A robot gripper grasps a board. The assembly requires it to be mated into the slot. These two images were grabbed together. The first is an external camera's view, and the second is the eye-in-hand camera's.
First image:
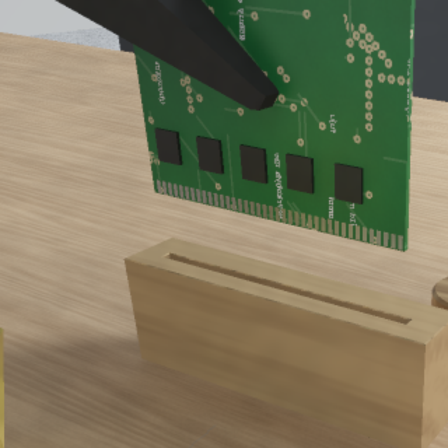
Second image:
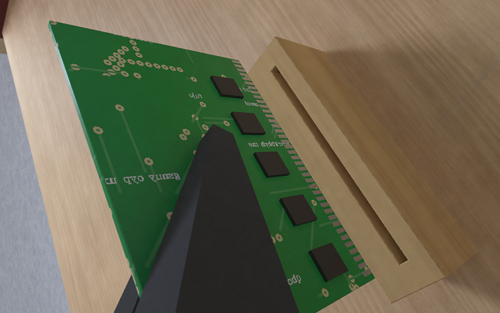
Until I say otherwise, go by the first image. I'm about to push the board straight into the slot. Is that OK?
Yes. It's lined up and straight, so push it straight in.
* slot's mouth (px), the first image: x=278, y=285
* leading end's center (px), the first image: x=272, y=219
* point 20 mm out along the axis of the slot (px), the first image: x=273, y=216
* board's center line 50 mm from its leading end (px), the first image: x=258, y=11
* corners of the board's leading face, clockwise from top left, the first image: x=159, y=194, x=163, y=192, x=401, y=248, x=398, y=250
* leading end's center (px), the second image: x=295, y=154
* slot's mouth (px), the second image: x=329, y=152
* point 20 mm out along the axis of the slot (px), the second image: x=292, y=154
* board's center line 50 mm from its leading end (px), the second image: x=141, y=161
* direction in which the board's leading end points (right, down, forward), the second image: [0.70, -0.03, 0.71]
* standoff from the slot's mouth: 19.1 mm
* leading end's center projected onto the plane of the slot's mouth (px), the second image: x=330, y=153
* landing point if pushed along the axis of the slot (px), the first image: x=276, y=285

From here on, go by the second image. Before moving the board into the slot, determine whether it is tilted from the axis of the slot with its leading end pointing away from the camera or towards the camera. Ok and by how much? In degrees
0 deg

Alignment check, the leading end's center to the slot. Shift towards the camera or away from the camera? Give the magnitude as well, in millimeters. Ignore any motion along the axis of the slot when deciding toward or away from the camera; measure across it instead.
away, 0.4 mm
